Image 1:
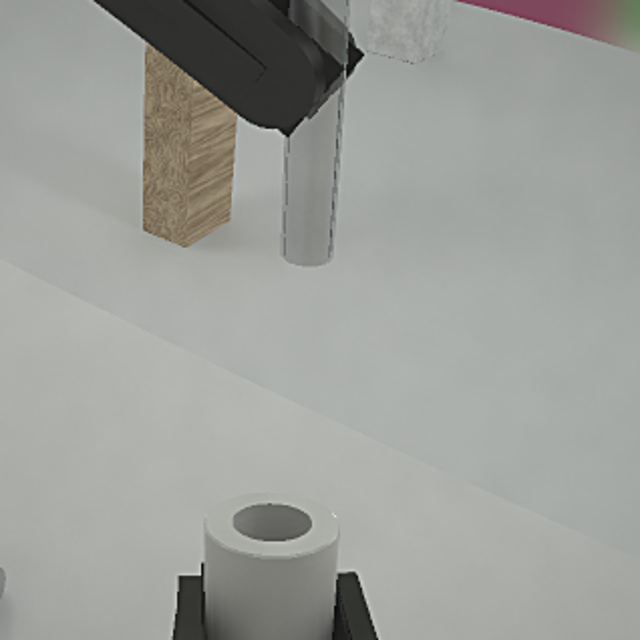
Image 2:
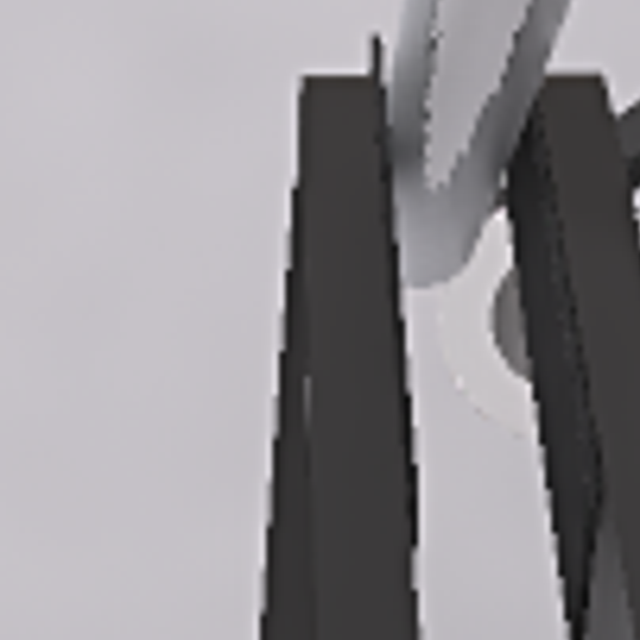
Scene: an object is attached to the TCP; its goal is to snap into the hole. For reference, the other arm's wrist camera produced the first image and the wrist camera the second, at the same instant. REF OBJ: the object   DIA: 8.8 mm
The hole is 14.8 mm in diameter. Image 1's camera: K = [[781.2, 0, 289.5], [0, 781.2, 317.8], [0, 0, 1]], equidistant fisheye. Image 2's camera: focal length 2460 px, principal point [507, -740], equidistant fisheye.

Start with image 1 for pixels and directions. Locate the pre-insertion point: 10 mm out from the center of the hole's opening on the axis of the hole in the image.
[273, 473]

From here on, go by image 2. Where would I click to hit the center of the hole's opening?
[567, 317]

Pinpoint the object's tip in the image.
[419, 233]

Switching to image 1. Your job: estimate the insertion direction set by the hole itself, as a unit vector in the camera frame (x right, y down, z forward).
[-0.04, 0.97, 0.24]

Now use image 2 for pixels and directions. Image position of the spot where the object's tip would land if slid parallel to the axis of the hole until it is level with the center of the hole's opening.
[551, 276]

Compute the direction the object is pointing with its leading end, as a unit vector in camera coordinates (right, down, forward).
[-0.09, 0.58, 0.81]

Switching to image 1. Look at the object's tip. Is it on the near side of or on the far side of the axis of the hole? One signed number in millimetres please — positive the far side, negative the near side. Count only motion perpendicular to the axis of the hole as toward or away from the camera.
0

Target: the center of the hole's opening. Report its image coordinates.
[272, 521]

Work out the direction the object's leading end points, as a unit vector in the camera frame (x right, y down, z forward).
[-0.04, 0.84, 0.55]

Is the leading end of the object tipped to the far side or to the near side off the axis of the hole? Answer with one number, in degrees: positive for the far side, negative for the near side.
20

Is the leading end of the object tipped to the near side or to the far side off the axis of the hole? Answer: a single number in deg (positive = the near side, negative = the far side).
-20

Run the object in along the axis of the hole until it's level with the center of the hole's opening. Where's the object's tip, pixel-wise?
[295, 523]

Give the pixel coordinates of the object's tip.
[306, 253]

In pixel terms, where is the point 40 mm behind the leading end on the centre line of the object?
[319, 12]

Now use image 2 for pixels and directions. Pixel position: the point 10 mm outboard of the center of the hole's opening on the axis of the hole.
[546, 312]
